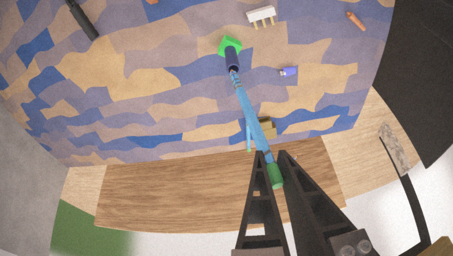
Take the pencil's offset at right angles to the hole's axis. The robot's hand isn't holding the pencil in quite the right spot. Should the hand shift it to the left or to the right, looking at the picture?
It should shift it to the right.
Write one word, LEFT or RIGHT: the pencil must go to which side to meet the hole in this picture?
RIGHT
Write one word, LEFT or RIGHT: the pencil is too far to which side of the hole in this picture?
LEFT
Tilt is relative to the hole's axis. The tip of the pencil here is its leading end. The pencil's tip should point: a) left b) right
b
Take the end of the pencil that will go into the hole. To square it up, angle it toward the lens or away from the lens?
Toward the lens
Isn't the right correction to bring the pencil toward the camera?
No
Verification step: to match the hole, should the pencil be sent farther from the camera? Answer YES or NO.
YES
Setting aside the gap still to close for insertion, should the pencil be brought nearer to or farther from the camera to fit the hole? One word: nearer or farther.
farther
